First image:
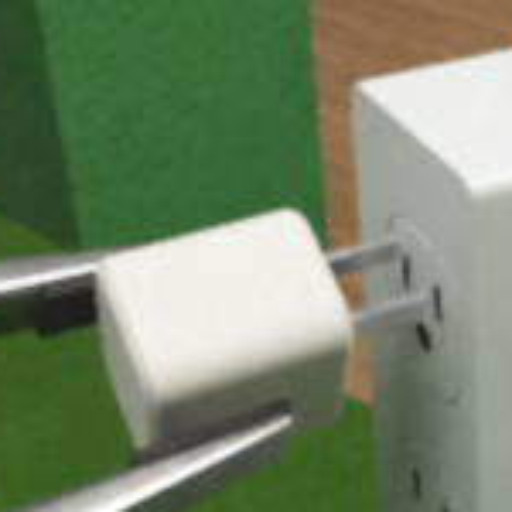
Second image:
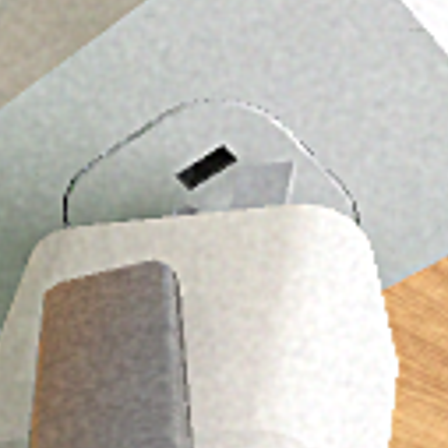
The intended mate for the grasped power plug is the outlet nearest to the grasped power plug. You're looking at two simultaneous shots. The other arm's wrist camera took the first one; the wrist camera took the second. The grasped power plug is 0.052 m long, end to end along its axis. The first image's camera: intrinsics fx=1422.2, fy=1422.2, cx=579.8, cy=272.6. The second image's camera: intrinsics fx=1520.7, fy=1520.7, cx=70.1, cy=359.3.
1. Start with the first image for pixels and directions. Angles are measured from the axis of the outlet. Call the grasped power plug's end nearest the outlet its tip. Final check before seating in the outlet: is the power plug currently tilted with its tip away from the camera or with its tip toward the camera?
It is tilted with its tip 2.6° toward the camera.

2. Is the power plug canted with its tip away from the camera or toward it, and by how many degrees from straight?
Tip toward the camera, 2.6°

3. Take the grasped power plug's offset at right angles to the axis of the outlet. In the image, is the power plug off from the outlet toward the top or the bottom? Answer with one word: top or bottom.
top

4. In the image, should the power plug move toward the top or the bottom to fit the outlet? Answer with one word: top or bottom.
bottom

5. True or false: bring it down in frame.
True

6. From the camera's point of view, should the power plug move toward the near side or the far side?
Toward the far side.
